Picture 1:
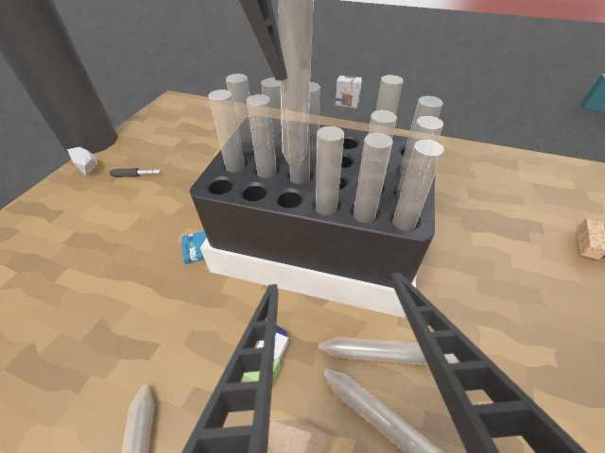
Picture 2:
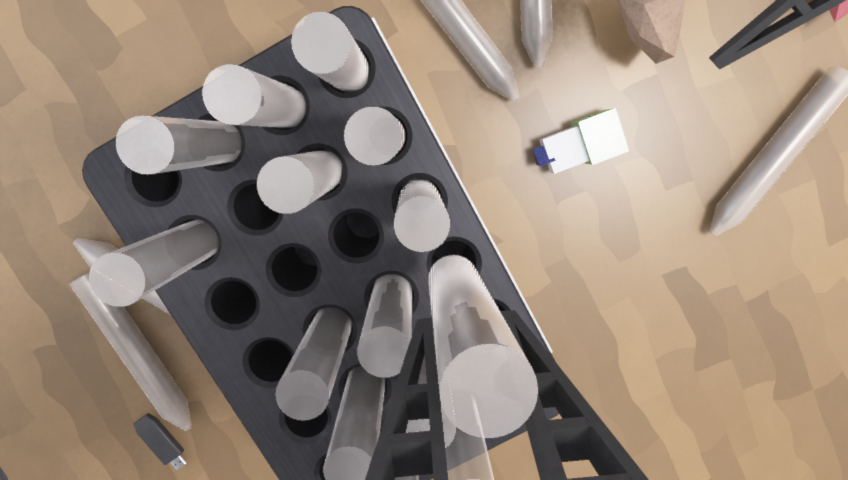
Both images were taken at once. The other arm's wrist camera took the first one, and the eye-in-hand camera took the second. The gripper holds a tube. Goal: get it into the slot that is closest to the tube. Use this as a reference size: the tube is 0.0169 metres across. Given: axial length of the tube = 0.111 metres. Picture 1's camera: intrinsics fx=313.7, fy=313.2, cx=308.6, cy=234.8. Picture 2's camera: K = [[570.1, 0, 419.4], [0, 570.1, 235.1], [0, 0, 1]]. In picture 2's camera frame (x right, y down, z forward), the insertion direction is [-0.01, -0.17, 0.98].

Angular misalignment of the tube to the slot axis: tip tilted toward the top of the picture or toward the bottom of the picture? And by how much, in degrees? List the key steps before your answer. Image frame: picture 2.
Tip at (450, 271)
50 mm back along its center line: (461, 304)
If it were straight, that would be at (462, 313)
The difference has a component of 8.7 px toward the top of the picture
At about 3.46 px/mm, that's 8.7 / 3.46 = 2.5 mm
Its rear end leans asin(2.5 / 50) = 3° that way, so its tip points toward the bottom of the picture
Answer: down, 3°
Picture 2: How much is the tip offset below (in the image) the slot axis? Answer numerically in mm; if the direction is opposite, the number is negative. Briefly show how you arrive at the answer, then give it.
Tip at (450, 271), slot at (454, 263)
Gap along the axis ≈ 28.0 mm
Pushed straight in, it lands at (446, 255)
Its miss has a component of 8.4 px toward the top of the picture
Scale that way ≈ 2.36 px/mm
Offset = 8.4 / 2.36 = 3.6 mm
Answer: -3.6
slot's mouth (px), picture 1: (289, 198)
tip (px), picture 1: (294, 168)
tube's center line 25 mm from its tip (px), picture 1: (294, 138)
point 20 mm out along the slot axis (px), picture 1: (288, 177)
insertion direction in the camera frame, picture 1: [0.00, 0.66, 0.75]
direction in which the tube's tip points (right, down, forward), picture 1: [-0.04, 0.63, 0.77]
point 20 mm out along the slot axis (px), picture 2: (458, 275)
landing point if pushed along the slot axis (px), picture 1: (295, 198)
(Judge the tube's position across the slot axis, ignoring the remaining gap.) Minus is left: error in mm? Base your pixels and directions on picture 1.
4.9 mm
